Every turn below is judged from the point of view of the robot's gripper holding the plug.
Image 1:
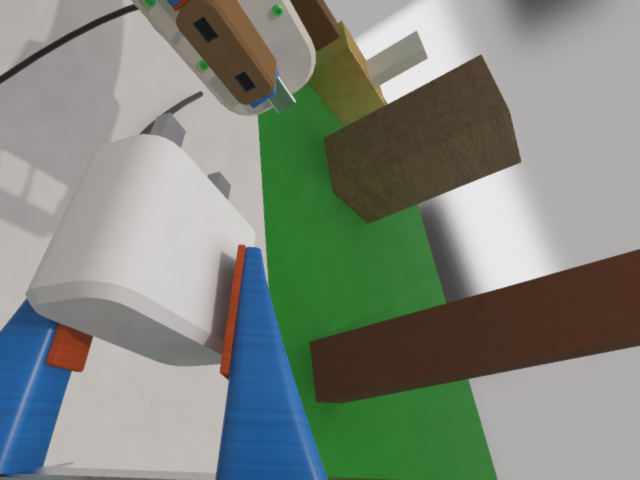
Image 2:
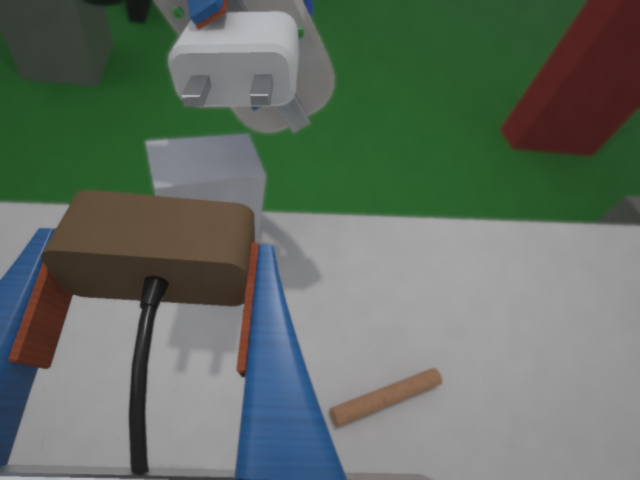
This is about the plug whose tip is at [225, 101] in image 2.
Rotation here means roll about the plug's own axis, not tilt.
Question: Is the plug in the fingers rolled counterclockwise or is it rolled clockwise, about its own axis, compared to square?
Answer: counterclockwise
